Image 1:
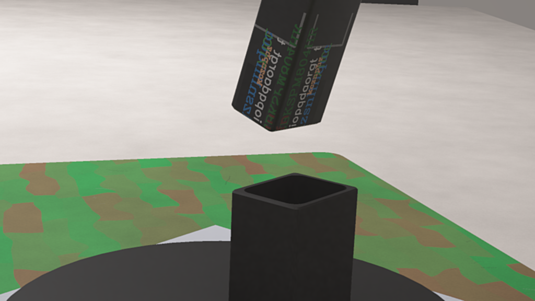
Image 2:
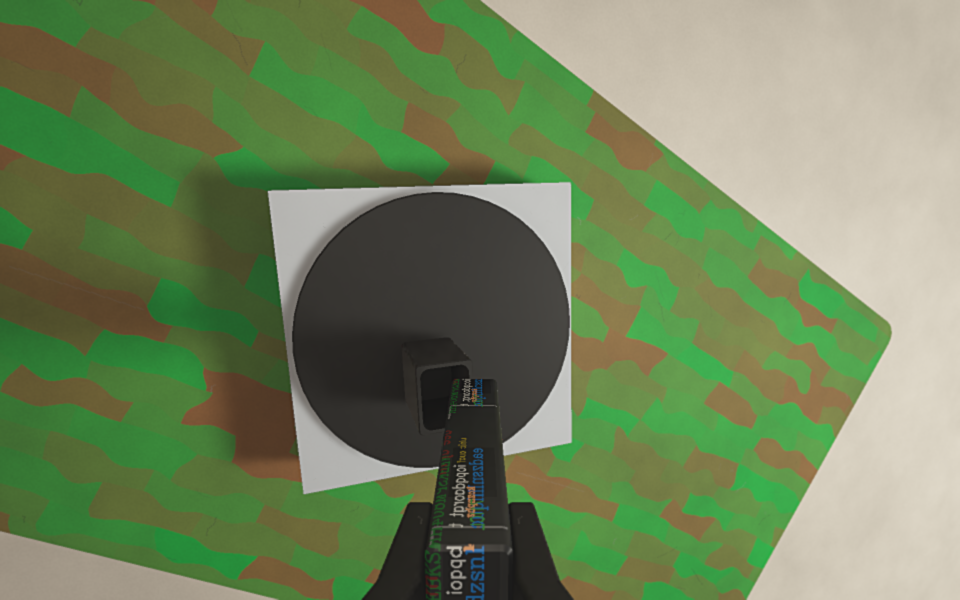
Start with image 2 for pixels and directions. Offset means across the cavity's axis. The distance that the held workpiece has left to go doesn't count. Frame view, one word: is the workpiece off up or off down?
up

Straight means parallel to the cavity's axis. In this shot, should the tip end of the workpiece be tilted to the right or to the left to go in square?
It should be tilted to the left.

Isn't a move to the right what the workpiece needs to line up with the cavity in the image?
No

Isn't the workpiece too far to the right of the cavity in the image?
Yes

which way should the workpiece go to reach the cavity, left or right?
left

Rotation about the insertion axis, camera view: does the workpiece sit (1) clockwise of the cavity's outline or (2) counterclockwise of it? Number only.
1
